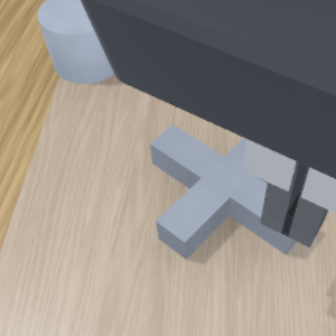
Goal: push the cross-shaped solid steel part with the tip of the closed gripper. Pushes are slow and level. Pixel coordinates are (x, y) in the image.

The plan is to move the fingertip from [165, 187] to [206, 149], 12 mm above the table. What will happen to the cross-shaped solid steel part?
It slides, and turns clockwise by about 30° (seen from above).
